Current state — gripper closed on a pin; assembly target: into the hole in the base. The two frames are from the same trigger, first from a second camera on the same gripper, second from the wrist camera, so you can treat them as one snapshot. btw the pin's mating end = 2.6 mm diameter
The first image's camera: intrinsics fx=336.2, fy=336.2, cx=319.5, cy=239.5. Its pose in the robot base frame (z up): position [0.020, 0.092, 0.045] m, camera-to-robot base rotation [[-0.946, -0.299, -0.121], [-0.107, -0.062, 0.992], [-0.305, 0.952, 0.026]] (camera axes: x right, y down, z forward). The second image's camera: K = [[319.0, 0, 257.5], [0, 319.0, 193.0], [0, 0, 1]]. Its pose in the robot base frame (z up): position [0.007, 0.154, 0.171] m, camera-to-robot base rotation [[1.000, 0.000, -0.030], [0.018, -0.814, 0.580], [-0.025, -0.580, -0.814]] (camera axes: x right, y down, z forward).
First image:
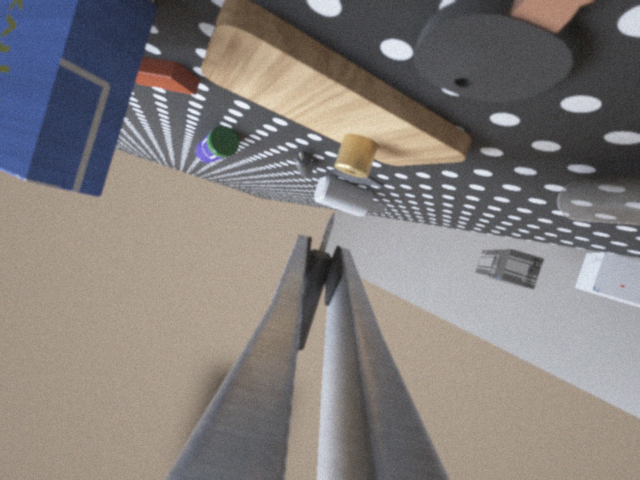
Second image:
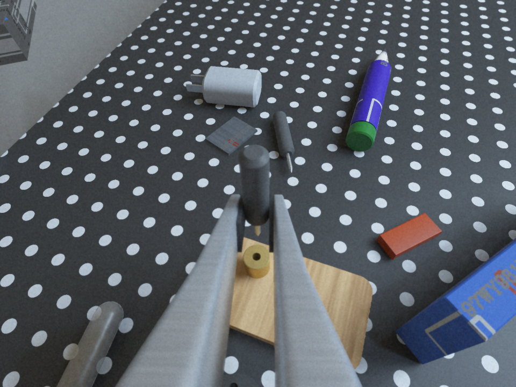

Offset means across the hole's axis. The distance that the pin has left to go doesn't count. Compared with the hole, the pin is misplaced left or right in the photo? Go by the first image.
Left
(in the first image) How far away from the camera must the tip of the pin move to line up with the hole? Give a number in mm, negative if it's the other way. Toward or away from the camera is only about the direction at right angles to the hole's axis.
-3.0
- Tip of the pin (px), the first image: (334, 211)
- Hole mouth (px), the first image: (351, 171)
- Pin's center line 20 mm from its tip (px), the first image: (319, 259)
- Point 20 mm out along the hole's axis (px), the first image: (335, 220)
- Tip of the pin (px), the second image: (258, 235)
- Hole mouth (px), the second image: (256, 256)
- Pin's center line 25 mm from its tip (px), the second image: (256, 207)
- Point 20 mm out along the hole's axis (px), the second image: (255, 238)
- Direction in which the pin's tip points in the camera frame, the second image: [0.02, 0.58, 0.81]
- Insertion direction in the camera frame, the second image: [0.02, 0.58, 0.81]
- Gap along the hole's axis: 16.6 mm
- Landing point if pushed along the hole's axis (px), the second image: (258, 250)
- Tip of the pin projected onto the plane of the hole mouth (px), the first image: (347, 172)
